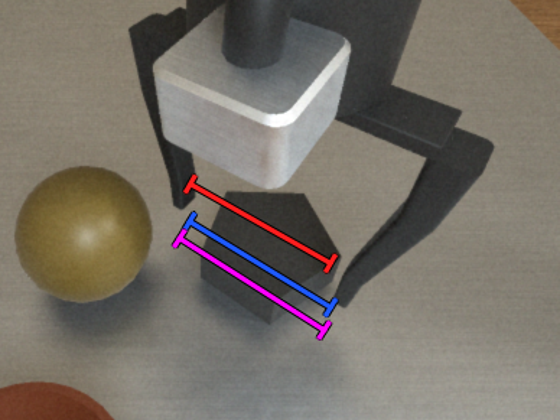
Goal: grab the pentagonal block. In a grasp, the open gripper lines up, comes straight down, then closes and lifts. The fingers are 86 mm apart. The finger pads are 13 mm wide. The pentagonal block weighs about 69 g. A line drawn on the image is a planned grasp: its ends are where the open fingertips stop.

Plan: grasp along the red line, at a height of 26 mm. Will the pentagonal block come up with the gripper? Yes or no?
No
